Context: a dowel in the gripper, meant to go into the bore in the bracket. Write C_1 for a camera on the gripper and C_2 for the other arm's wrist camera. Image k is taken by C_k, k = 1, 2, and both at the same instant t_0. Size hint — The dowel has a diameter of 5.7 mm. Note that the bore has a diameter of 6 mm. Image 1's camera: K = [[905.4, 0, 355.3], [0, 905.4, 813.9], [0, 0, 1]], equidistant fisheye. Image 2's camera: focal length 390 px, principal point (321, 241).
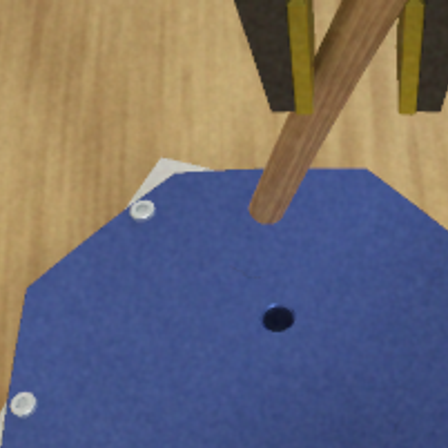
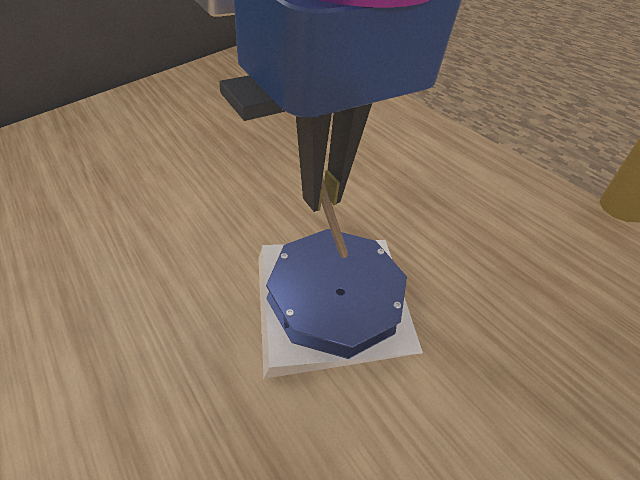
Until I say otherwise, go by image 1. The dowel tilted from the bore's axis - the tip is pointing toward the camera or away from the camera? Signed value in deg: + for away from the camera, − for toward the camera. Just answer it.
+18
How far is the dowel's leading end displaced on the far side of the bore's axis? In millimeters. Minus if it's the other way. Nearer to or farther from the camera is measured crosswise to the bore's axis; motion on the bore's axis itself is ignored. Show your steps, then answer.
Image 1: tip at (266, 210), bore at (277, 317)
Image 2: tip at (344, 255), bore at (340, 291)
Let g be the gap along the axis, d the offset away from image 1's camera, and s the offset to the right in image 1
s ≈ 0.8 mm
In image 1 it looks 18.2 mm out along the axis: 0.53 g + 0.85 d = 18.2
In image 2 it looks 23.7 mm out along the axis: 0.58 g - 0.49 d - 0.65 s = 23.7
Solving: g = 39.2 mm, d = -3.0 mm
Final answer: -3.0
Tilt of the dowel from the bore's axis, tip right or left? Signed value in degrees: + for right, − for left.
-12
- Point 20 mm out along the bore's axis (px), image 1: (269, 261)
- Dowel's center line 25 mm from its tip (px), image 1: (297, 145)
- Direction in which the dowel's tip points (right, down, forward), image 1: [-0.25, -0.27, 0.93]
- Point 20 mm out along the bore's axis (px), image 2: (344, 275)
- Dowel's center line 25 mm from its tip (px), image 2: (334, 227)
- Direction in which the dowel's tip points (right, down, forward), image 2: [0.27, 0.71, 0.65]
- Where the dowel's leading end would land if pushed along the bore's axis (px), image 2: (337, 289)
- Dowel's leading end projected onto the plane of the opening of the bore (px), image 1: (283, 329)
